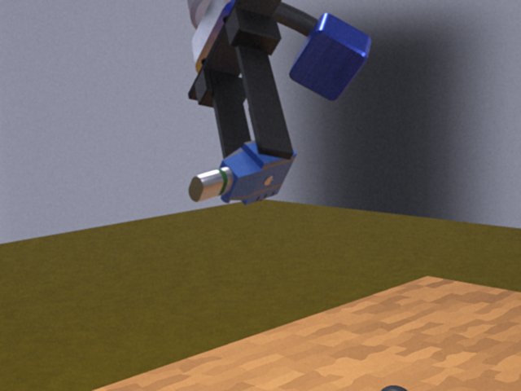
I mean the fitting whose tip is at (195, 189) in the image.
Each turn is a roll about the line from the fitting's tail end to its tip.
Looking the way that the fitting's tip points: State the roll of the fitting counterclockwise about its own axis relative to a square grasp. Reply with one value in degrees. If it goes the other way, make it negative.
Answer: -8

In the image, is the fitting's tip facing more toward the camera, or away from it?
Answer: toward

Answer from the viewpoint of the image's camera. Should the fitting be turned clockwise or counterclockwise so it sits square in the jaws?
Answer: clockwise

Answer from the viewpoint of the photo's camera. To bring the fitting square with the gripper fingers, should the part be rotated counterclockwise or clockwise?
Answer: clockwise

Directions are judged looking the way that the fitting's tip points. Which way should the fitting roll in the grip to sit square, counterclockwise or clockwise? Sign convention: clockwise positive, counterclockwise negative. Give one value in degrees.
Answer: -8
